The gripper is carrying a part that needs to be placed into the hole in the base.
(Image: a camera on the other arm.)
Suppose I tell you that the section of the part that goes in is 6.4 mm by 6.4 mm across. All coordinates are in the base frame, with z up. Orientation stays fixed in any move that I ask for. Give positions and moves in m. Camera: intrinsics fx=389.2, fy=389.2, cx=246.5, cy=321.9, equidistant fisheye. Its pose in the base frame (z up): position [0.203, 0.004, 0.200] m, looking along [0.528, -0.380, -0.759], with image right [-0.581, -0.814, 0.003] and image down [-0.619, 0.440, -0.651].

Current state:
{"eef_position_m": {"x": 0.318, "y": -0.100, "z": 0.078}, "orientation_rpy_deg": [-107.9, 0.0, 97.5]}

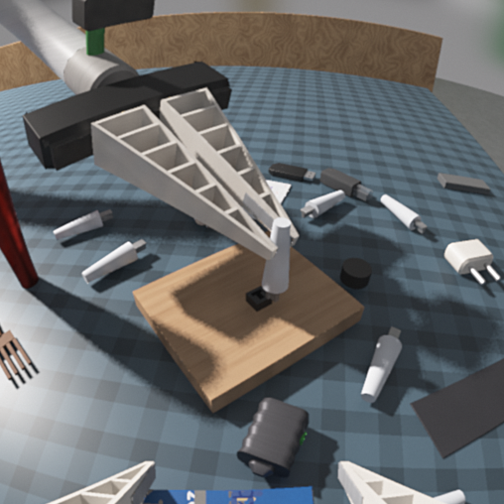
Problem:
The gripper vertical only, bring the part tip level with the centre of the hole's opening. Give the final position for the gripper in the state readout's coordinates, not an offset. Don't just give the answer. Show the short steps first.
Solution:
Now at {"x": 0.318, "y": -0.100, "z": 0.078}
Move by {"x": 0.000, "y": 0.000, "z": -0.003}
x: 0.318 + 0.000 = 0.318
y: -0.100 + 0.000 = -0.100
z: 0.078 - 0.003 = 0.075
Final answer: {"x": 0.318, "y": -0.100, "z": 0.075}
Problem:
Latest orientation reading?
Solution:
[-107.9, 0.0, 97.5]
